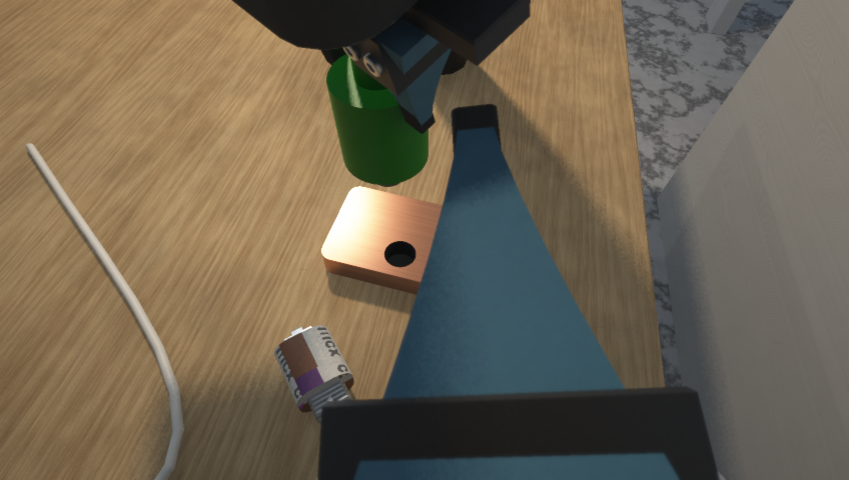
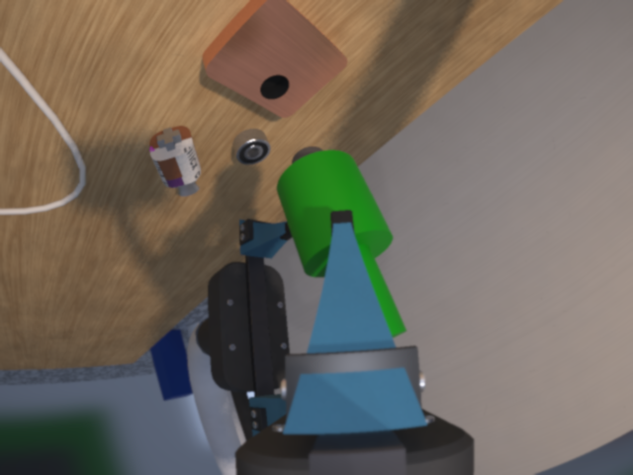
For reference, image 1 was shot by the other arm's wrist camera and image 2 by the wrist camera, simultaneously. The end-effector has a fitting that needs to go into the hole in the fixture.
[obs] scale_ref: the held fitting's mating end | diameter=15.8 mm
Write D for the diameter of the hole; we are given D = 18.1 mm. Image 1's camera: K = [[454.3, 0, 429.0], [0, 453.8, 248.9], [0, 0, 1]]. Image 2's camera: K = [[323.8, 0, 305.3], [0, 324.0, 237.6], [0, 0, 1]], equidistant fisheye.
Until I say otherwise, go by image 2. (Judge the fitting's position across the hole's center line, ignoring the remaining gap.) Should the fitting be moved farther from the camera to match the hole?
Yes

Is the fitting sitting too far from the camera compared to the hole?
No

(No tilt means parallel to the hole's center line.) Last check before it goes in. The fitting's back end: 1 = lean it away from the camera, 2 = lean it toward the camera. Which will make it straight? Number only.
1

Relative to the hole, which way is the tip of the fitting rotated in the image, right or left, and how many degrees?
Right, 3 degrees

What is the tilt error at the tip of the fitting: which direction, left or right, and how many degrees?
Right, 3°

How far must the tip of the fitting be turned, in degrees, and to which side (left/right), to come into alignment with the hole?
3 degrees, left

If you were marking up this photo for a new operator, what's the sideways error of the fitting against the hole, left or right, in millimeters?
Left, 2.3 mm

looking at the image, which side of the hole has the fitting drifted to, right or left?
left
